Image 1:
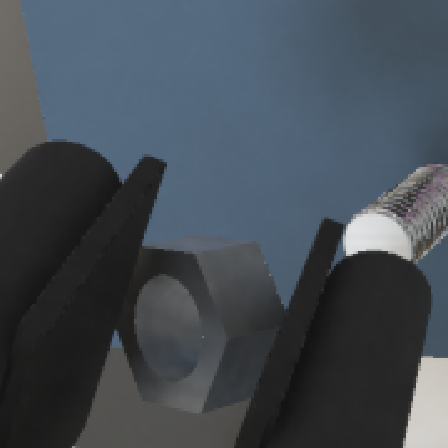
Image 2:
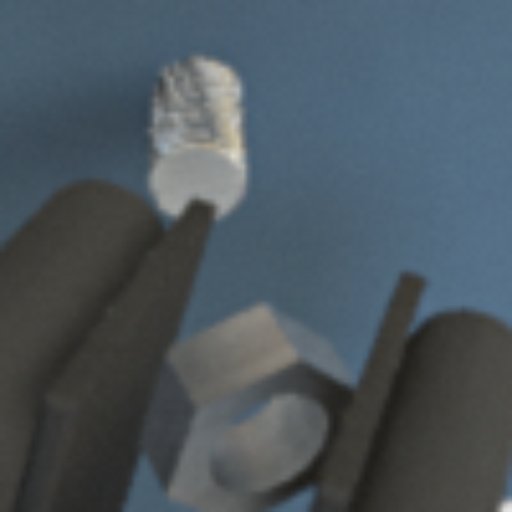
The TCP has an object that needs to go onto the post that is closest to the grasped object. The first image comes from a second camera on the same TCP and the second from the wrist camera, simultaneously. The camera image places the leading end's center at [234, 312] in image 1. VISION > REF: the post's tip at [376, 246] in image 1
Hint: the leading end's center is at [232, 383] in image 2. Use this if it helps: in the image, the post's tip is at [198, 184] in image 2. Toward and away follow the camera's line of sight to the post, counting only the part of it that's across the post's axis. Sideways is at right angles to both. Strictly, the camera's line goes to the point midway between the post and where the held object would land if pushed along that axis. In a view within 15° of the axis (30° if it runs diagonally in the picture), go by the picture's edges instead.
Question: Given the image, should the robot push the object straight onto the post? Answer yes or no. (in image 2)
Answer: No. Tilt the object's back end 20° to the left and 6° toward the viewer, pivoting on its leading end. Shift the object 1.6 mm to the left and 2.0 mm toward the viewer. Then push it straight on.
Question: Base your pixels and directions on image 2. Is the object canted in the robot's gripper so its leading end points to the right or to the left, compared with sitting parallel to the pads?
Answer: left
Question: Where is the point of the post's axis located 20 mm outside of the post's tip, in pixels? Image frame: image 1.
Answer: [241, 357]
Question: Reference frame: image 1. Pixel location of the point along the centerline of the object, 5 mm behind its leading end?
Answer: [169, 328]
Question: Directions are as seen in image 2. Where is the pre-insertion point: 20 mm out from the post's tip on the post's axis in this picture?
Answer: [200, 372]
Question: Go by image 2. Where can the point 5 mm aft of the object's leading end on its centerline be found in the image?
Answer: [268, 443]
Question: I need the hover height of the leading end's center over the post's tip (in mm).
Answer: 18.4
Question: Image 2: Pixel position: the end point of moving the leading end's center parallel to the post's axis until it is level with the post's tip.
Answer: [225, 210]
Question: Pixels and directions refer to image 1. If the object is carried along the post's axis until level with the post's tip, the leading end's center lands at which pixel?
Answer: [360, 218]
